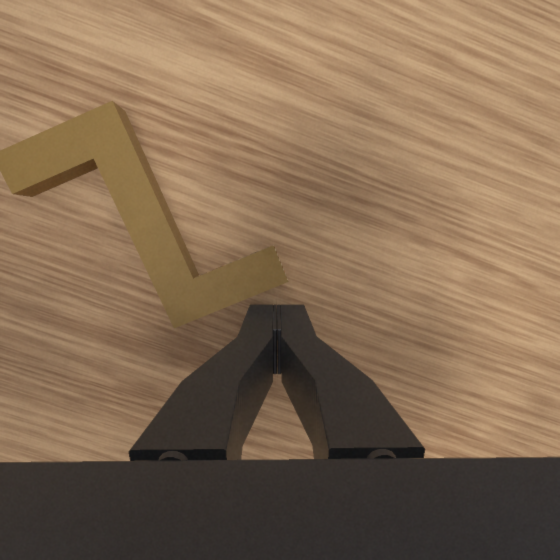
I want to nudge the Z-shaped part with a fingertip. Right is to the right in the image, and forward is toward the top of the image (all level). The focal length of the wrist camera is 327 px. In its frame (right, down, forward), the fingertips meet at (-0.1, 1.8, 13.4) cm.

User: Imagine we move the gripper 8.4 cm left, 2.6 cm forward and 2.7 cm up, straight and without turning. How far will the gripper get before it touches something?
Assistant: About 0.6 cm

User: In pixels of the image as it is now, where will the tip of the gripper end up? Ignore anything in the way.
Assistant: (12, 270)

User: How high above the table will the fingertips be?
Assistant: 3.1 cm

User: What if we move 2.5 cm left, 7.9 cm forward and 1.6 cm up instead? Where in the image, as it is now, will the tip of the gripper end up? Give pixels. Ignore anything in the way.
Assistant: (201, 103)
